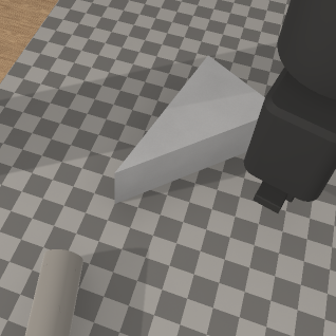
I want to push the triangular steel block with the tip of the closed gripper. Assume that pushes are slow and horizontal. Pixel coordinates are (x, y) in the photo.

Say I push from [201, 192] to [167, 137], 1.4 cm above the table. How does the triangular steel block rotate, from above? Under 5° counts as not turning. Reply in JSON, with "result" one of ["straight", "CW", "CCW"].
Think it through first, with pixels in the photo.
In the photo, it goes mostly up.
The center of mass is at [201, 126]. Projected to the push's height, it's at [200, 130].
The push's line passes left of the center of mass.
Pushing up, left of the center of mass, turns it clockwise.
Answer: {"result": "CW"}
